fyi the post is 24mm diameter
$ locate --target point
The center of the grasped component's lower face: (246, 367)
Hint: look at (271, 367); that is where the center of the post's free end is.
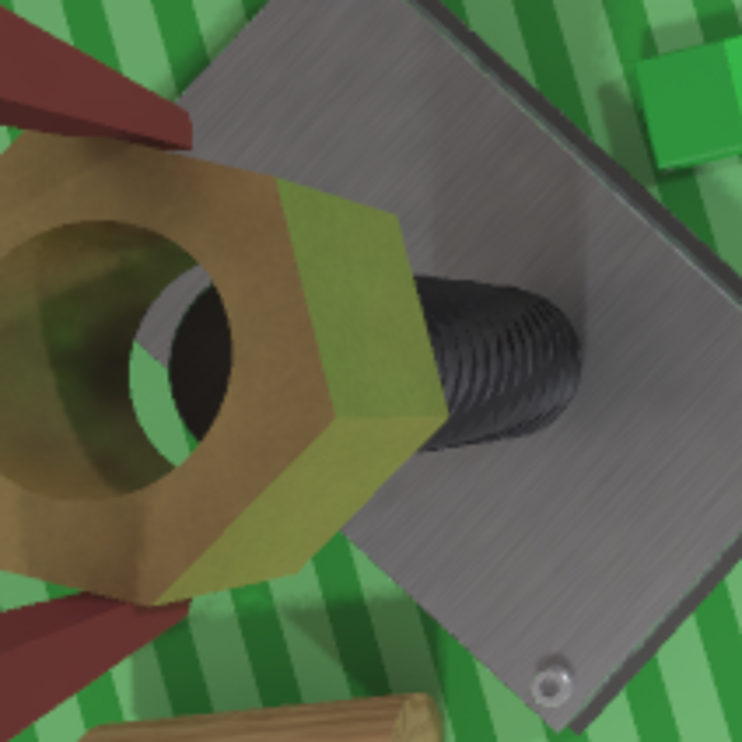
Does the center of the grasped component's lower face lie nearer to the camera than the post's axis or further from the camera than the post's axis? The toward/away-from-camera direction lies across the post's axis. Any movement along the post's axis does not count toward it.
Further

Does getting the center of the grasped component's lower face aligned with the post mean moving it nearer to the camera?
Yes
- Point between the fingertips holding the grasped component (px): (174, 362)
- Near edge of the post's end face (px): (372, 365)
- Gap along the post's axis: 2 mm
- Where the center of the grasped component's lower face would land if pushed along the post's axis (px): (261, 367)
